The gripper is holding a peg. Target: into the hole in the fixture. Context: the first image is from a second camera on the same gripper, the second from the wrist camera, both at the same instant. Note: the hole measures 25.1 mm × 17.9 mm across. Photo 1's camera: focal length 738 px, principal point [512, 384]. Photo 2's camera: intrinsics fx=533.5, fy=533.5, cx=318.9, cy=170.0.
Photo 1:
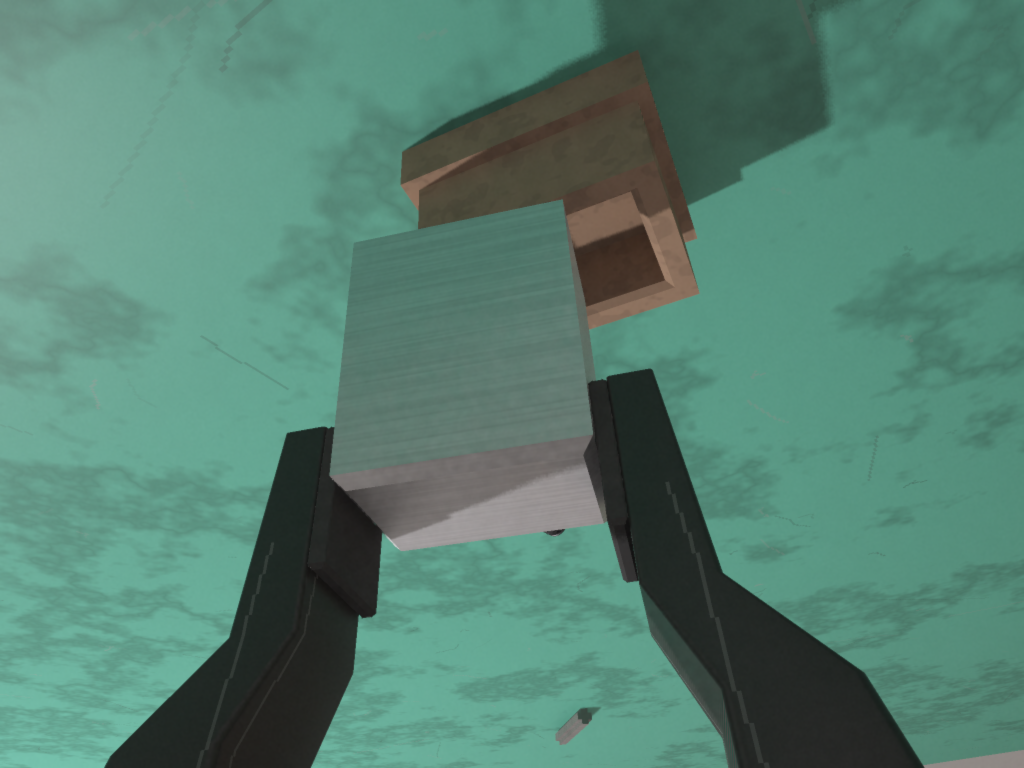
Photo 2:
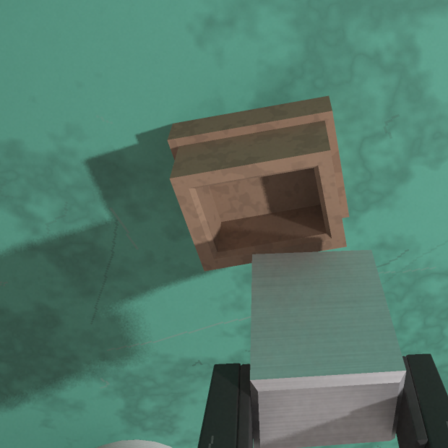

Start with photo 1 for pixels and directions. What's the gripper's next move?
Tilt the peg's back end 2.3° nearer to the camera, pivoting on its leading end. Roll it 10.9° anticlockwise, as seen from its back end. Shift the peg 11.7 mm to the right and 10.6 mm further from the camera. Then slide it straight in.
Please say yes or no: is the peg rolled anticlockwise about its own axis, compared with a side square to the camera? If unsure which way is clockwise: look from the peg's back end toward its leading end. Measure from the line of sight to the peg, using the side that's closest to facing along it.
yes
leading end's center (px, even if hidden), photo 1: [475, 266]
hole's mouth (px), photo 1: [565, 273]
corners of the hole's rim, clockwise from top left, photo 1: [457, 261], [632, 196], [666, 285], [510, 337]
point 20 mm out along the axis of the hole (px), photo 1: [580, 385]
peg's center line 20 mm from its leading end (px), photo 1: [479, 399]
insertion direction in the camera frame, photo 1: [-0.06, -0.79, 0.61]
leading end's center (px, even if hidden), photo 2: [311, 280]
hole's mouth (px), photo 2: [263, 214]
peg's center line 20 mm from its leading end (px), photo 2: [320, 353]
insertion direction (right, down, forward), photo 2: [-0.08, -0.54, 0.84]
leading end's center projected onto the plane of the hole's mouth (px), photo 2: [308, 256]
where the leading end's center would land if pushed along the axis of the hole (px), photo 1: [474, 224]
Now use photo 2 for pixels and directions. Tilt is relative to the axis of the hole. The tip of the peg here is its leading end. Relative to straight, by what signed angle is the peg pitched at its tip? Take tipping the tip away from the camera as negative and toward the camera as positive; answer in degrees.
-2.1°
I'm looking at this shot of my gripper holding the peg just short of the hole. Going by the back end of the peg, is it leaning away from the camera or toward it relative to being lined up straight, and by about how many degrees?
Toward the camera, 2.1°
